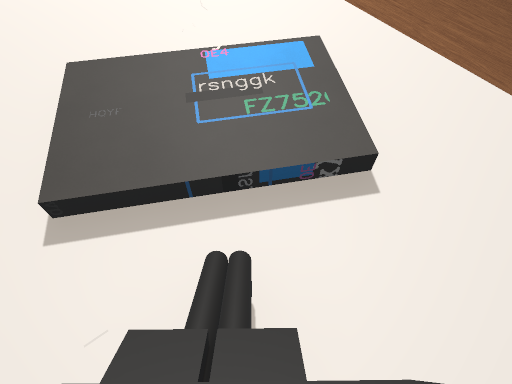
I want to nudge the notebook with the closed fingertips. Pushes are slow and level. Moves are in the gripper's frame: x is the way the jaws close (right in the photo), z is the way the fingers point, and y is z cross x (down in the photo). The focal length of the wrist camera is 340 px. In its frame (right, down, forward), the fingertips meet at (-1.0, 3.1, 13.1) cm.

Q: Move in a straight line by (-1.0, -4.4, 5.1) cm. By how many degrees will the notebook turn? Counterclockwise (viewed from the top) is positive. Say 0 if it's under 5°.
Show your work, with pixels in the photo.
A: The push goes from (229, 272) to (212, 142).
In the photo, it goes mostly up.
The center of mass is at (207, 112).
The push's line passes through the center of mass.
Pushing up, through the center of mass, slides it with almost no turn.
Answer: 0

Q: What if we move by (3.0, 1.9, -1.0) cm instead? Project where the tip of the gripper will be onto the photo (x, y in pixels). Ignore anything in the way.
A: (310, 330)

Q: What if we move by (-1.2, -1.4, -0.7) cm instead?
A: (192, 247)
